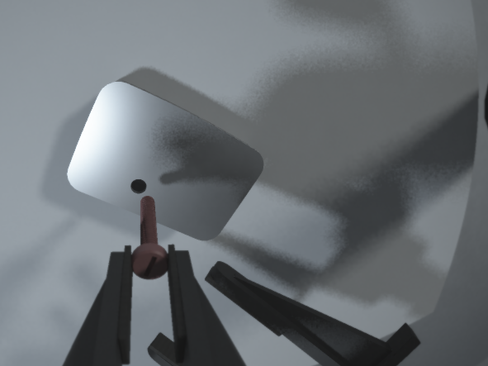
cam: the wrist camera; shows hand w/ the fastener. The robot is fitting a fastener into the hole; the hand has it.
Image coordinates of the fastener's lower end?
(147, 201)
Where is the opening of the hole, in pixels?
(138, 186)
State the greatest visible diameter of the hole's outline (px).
16 px
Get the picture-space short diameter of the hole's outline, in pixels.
14 px
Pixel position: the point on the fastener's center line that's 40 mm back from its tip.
(149, 260)
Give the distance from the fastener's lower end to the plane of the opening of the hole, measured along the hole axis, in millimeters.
19 mm
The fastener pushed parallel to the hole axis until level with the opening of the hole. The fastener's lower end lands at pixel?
(147, 184)
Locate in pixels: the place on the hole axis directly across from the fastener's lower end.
(137, 204)
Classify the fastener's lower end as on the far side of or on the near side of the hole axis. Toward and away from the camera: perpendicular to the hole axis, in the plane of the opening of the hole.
near side
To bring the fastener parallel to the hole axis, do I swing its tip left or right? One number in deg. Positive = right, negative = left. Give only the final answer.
1
